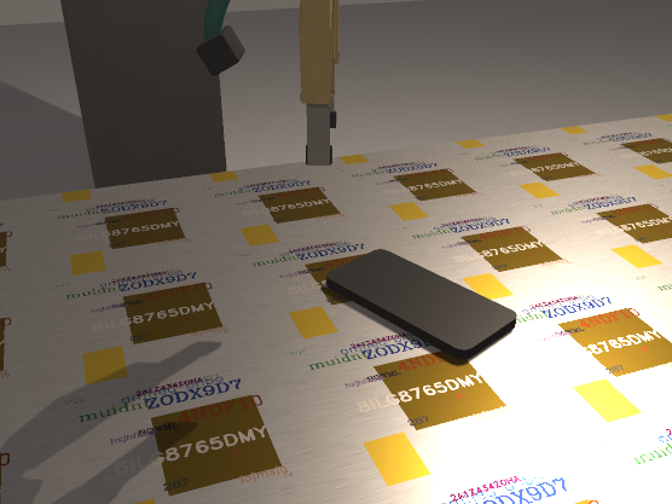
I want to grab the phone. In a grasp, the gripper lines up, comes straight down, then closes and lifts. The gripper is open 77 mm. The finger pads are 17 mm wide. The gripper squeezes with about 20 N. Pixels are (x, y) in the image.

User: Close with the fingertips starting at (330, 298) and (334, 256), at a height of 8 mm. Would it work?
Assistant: No
